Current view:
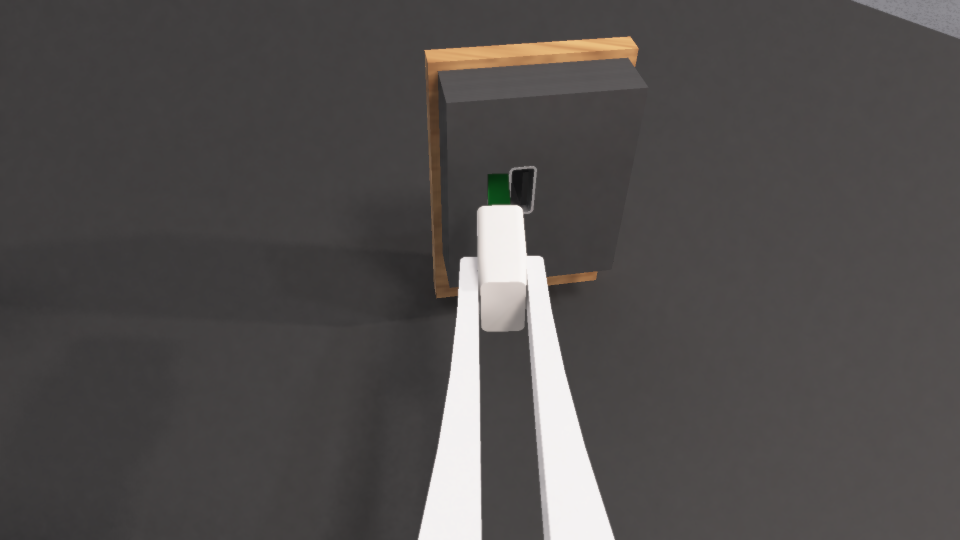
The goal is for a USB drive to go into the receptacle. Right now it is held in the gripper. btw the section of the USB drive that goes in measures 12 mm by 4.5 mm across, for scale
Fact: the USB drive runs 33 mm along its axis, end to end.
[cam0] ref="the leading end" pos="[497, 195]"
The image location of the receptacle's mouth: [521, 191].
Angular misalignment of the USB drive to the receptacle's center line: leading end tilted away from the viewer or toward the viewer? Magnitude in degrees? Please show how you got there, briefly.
If it were straight, the USB drive would be seen about 40° from end-on
It's seen about 38° from end-on
Its rear end leans 40 - 38 = 2° toward the viewer, so its leading end points away from the viewer
Answer: away, 2°

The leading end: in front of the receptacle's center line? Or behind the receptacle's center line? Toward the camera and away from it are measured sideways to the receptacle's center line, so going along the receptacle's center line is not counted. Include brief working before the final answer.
Leading end at [497, 195], receptacle at [521, 191]
Gap along the axis ≈ 9.3 mm
Pushed straight in, it lands at [489, 170]
Its miss has a component of 30.1 px toward the viewer
Scale that way ≈ 3.43 px/mm
Offset = 30.1 / 3.43 = 8.8 mm
Answer: in front

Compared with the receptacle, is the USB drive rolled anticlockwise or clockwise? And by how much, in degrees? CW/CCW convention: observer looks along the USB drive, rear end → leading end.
anticlockwise, 2°

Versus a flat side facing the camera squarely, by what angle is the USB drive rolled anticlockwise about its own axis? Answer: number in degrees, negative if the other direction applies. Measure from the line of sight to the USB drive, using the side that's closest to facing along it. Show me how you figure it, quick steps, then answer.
Across its leading end, its midline runs from [487, 195] to [508, 195]
Square to the camera, that would run from [487, 196] to [508, 195]
So it's rolled about 2° clockwise
Answer: -2

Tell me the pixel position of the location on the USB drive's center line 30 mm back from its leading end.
[502, 295]

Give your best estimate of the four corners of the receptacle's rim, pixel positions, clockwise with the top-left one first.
[511, 169], [534, 167], [530, 211], [509, 213]

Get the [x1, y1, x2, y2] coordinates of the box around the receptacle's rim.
[509, 167, 534, 213]

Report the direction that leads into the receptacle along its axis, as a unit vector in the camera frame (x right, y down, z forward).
[-0.17, -0.69, 0.71]

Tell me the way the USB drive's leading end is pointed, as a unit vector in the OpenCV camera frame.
[-0.01, -0.69, 0.72]

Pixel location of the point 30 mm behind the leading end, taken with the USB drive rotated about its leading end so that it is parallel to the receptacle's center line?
[528, 294]
